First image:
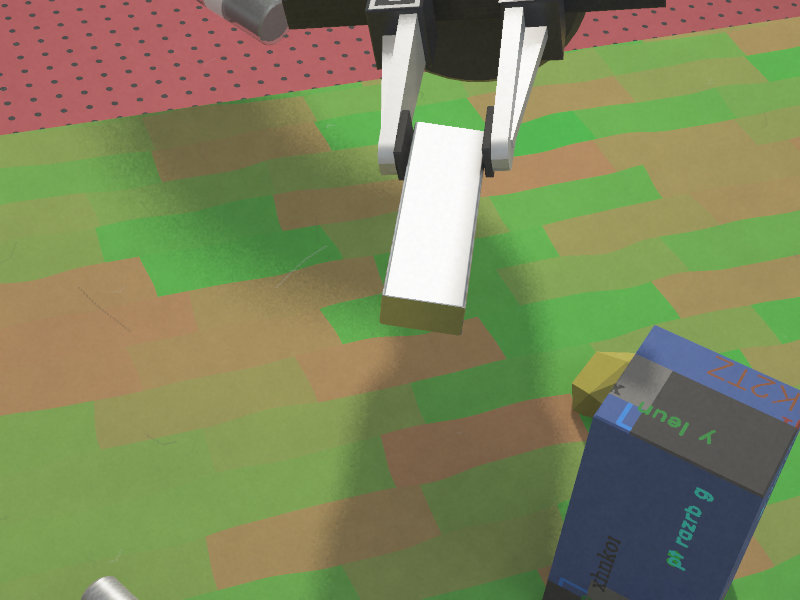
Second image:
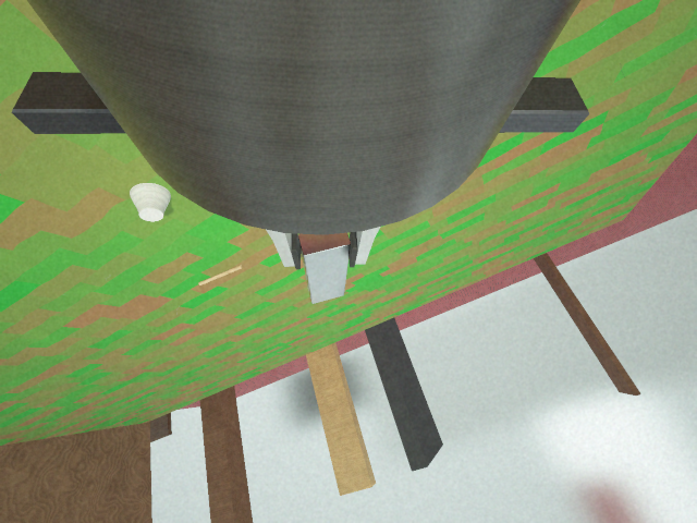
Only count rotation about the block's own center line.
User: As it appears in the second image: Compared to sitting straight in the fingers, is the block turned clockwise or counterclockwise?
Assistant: Counterclockwise
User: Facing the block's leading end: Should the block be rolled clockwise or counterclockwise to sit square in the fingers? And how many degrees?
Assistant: Counterclockwise, 14 degrees
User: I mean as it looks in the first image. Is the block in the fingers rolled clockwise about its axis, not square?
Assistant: Yes
